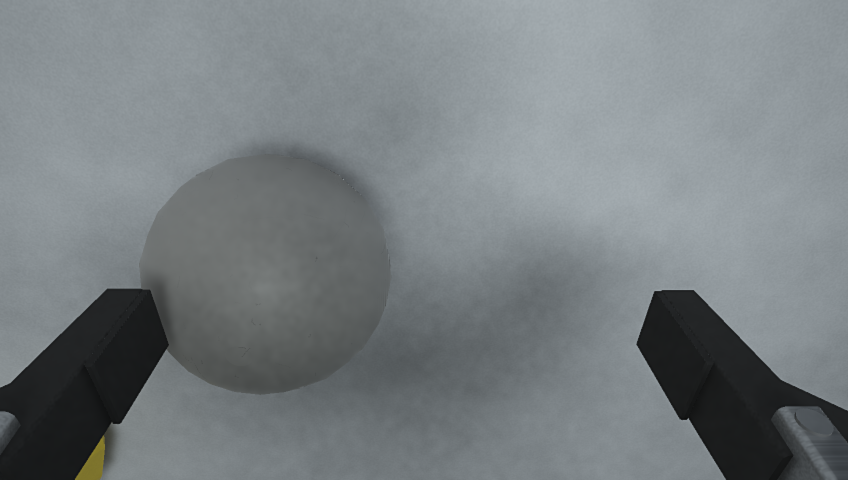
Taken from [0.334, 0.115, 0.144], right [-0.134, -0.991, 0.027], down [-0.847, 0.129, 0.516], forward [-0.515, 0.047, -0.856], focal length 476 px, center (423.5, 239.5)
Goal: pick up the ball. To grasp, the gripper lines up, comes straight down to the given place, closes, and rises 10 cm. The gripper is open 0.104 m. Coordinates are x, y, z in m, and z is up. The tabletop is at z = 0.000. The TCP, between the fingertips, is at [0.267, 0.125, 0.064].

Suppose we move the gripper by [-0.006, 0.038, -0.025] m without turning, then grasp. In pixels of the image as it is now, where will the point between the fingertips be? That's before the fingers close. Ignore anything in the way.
[271, 292]

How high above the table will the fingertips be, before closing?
0.040 m

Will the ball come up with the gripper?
Yes
